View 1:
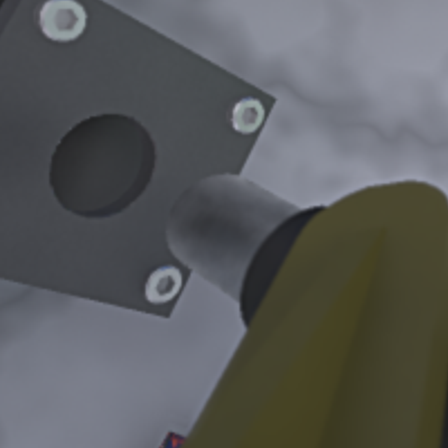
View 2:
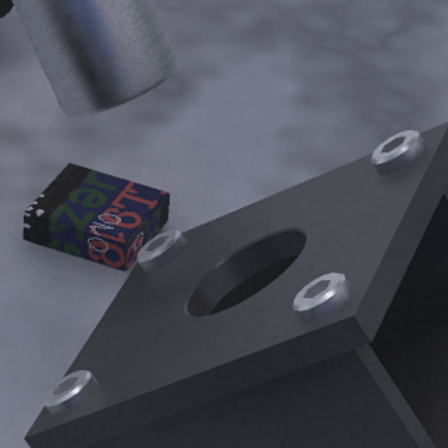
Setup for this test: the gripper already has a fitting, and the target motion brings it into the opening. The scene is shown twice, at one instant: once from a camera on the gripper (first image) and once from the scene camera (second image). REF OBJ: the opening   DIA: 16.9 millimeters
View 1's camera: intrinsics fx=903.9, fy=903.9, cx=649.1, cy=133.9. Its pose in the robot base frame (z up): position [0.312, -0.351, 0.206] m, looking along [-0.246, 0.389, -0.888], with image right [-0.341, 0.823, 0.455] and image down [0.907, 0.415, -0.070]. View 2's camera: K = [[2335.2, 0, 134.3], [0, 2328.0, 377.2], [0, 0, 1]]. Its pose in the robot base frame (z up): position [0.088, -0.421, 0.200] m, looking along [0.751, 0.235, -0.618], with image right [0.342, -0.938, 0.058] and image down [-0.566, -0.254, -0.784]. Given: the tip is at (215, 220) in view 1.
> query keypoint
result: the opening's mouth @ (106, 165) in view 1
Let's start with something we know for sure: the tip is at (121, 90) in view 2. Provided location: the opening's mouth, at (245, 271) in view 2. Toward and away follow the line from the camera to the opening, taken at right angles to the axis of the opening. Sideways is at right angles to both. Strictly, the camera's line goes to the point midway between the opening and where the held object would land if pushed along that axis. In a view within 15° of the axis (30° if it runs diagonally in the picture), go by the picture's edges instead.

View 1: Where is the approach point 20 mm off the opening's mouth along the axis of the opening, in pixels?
(185, 195)
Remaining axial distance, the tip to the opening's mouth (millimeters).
26.5 mm
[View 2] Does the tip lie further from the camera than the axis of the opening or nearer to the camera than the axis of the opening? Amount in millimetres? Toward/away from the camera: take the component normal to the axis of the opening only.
further, 2.4 mm
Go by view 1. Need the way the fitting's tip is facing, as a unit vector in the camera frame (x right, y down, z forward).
[-0.77, -0.25, 0.58]
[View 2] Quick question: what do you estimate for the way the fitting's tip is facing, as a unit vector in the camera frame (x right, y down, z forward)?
[0.40, 0.86, 0.32]
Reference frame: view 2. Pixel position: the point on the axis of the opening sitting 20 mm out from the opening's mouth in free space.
(155, 138)
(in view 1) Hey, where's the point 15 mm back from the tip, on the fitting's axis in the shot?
(269, 253)
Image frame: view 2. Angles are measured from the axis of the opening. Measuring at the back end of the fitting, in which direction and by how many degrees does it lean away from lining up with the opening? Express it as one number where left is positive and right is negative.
-10°
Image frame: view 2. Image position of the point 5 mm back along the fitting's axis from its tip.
(104, 51)
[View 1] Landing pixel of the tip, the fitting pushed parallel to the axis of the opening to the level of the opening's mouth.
(108, 180)
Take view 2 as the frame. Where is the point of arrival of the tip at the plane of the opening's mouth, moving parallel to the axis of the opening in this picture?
(240, 267)
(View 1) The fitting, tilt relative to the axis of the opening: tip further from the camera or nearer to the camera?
further
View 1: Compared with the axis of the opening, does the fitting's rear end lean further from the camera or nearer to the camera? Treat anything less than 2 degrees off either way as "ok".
nearer
